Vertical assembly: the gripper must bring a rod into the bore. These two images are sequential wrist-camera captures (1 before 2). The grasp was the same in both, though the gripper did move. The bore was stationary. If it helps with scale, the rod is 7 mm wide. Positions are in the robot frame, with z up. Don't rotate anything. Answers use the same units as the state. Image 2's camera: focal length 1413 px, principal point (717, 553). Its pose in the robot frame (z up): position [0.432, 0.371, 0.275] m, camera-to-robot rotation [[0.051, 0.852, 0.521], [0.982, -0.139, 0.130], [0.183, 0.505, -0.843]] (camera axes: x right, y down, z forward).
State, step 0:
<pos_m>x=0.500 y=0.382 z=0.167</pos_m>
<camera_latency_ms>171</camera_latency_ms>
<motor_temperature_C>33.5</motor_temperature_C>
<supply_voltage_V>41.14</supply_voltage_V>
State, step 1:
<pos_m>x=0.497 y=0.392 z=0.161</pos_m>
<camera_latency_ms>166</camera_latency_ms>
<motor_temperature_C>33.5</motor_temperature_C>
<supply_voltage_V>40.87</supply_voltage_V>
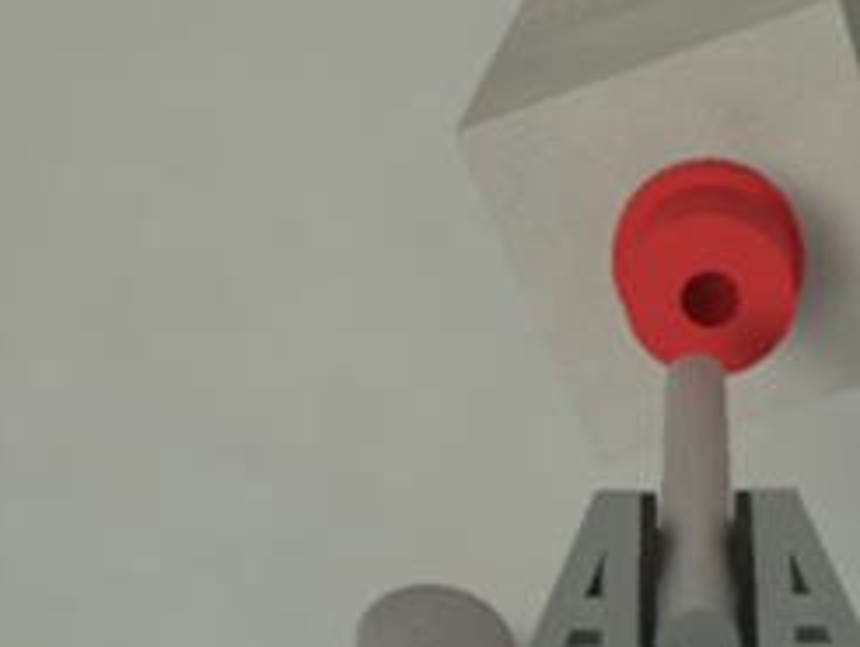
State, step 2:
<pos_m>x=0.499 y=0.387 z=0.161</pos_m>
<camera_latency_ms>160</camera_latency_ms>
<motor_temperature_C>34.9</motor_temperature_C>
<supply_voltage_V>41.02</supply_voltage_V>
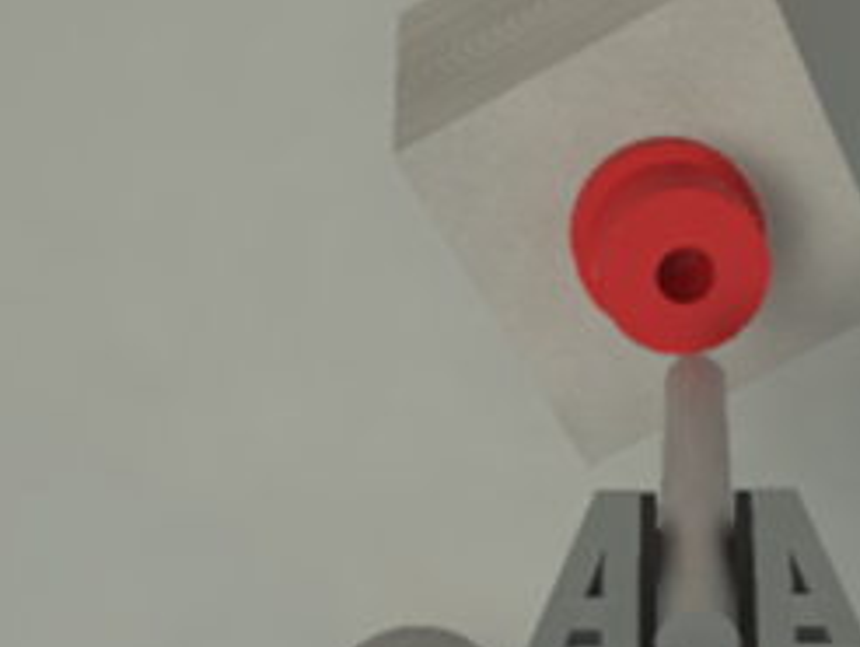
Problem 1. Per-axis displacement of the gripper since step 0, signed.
x=-0.001 y=0.005 z=-0.006
